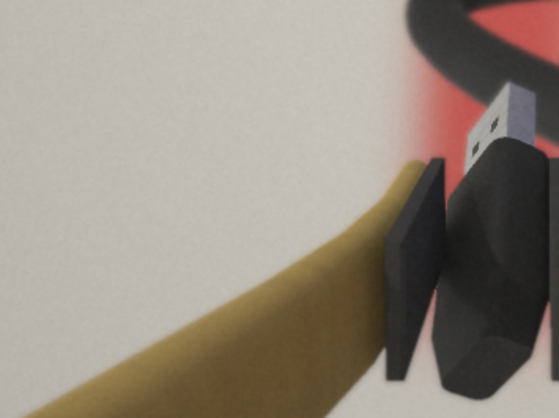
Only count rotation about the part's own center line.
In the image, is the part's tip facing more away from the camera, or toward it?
Away

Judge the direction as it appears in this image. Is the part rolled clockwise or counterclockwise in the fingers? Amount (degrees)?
Clockwise, 31 degrees

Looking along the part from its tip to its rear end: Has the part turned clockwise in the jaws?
No
